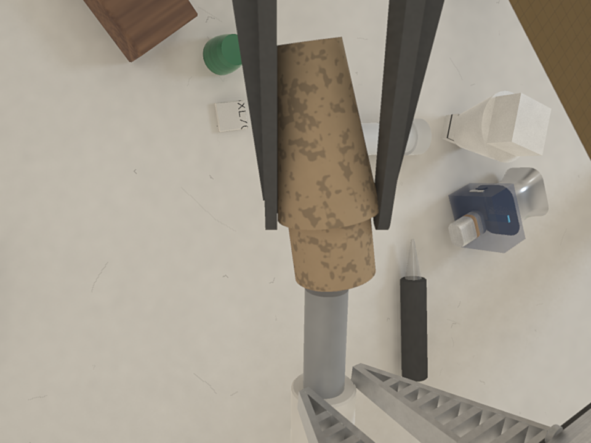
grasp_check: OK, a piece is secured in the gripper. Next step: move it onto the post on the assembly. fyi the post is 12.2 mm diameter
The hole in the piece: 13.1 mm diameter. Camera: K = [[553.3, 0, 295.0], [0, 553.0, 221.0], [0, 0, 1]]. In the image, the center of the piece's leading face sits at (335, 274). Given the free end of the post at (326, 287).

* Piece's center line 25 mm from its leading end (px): (324, 180)
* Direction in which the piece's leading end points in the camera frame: [0.13, 0.95, 0.29]
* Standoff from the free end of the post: 7.5 mm
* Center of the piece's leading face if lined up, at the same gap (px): (327, 262)
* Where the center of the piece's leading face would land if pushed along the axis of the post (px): (334, 301)

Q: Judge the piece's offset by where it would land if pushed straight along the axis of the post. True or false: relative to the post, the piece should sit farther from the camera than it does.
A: True

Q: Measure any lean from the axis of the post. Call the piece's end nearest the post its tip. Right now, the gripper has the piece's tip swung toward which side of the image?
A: Right

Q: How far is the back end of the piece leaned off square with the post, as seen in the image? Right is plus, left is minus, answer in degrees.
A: -8°

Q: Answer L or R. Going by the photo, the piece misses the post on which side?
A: R

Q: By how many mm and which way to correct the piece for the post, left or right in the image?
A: 2.2 mm left
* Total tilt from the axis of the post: 8°
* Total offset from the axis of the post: 8.6 mm
